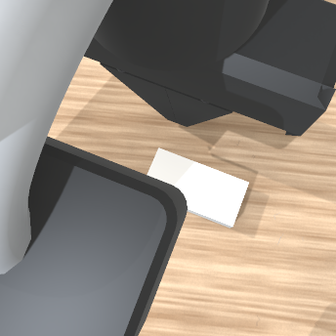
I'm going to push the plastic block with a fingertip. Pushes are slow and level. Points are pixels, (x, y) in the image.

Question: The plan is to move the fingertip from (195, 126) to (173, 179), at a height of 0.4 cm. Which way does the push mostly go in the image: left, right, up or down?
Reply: down

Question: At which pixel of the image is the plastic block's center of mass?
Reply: (194, 188)

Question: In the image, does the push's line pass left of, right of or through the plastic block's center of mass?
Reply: Left of it

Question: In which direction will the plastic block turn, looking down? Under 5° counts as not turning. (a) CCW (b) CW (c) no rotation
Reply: a
